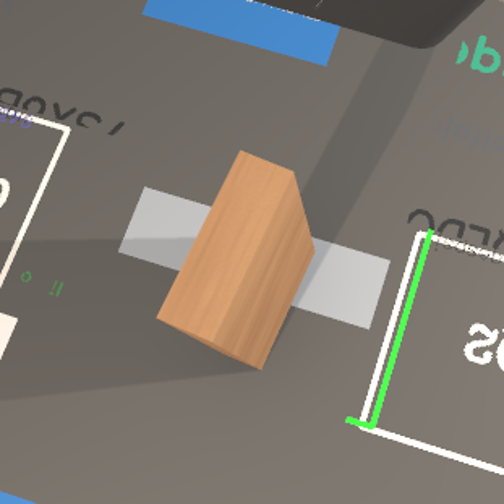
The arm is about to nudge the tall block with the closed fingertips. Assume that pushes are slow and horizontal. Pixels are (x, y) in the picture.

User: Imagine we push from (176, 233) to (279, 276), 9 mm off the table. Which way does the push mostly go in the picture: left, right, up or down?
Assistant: right

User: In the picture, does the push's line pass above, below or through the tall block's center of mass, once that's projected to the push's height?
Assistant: Above it

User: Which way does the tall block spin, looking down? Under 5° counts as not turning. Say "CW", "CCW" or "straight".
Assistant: CW
